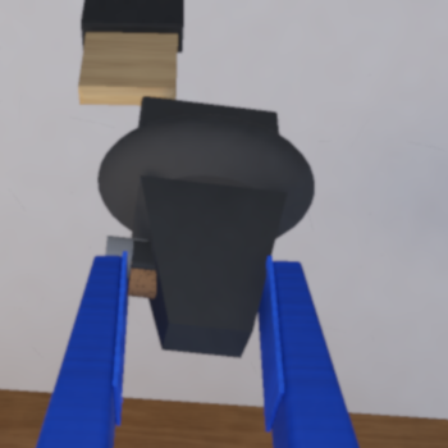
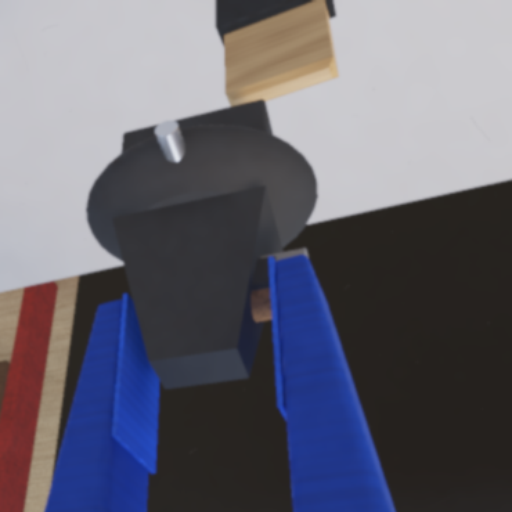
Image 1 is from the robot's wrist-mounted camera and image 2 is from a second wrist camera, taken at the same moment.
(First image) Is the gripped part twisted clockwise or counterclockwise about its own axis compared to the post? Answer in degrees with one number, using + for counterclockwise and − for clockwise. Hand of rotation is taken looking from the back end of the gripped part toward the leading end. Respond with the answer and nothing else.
-6

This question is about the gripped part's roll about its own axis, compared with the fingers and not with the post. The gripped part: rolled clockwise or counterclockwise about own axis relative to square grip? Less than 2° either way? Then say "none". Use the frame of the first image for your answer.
clockwise

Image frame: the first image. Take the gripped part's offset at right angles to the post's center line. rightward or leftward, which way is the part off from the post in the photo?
rightward

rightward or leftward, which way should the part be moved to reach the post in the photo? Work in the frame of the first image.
leftward

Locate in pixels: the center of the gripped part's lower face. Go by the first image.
(205, 125)

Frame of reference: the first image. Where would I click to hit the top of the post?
(127, 100)

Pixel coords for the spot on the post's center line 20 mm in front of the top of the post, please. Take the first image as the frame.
(121, 160)

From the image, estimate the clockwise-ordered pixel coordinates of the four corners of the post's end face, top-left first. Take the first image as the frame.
(83, 94), (170, 96), (170, 105), (84, 103)

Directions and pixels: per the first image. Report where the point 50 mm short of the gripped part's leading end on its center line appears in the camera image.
(205, 308)

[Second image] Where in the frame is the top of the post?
(281, 89)

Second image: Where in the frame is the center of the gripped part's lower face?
(199, 138)

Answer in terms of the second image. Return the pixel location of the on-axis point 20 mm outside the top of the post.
(287, 155)

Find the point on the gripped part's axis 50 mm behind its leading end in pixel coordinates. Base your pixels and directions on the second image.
(199, 334)

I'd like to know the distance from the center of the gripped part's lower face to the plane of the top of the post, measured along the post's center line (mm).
8 mm

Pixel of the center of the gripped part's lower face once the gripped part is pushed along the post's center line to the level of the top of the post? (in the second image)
(199, 115)

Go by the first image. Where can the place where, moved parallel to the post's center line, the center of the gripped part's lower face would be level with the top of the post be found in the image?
(204, 103)
